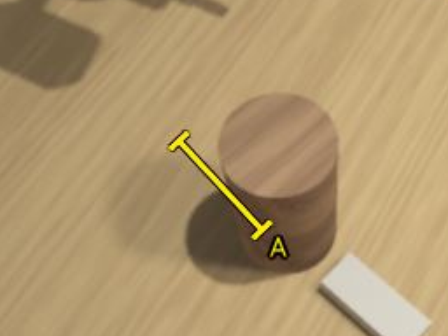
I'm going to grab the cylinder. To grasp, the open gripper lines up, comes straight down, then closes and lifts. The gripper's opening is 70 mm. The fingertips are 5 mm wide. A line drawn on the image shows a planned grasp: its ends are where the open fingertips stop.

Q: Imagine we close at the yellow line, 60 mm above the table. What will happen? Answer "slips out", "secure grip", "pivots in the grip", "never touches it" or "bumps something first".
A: bumps something first
